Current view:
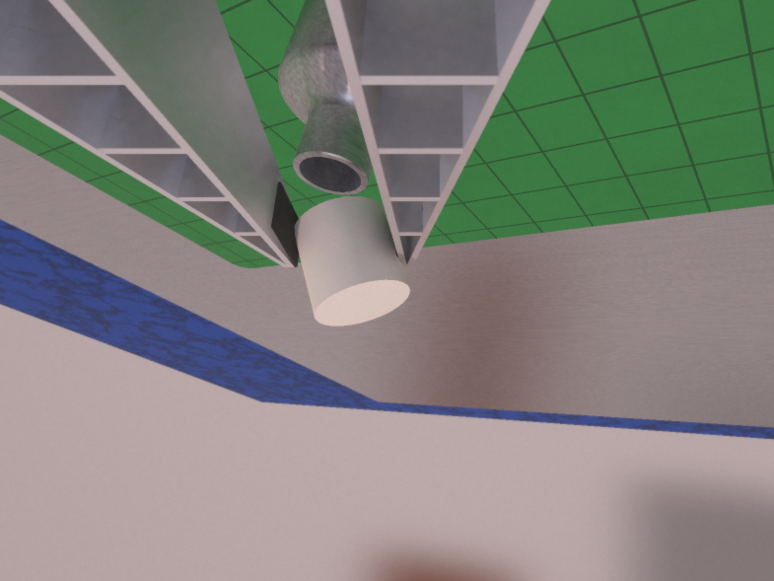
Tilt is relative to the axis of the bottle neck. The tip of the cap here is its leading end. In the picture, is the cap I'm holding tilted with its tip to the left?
Yes
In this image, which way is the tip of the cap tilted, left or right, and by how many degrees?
Left, 26 degrees
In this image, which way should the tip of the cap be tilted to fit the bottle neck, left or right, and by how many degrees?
Right, 26 degrees
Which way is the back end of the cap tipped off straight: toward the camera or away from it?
The back end is tipped toward the camera.
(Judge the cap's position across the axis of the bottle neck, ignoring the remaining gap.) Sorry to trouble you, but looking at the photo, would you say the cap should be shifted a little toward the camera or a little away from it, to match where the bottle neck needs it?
toward
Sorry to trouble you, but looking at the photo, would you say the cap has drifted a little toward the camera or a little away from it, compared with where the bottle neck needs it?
away
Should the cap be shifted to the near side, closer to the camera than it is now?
Yes
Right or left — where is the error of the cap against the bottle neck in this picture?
Right
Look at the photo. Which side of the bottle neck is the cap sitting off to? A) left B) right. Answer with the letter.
B
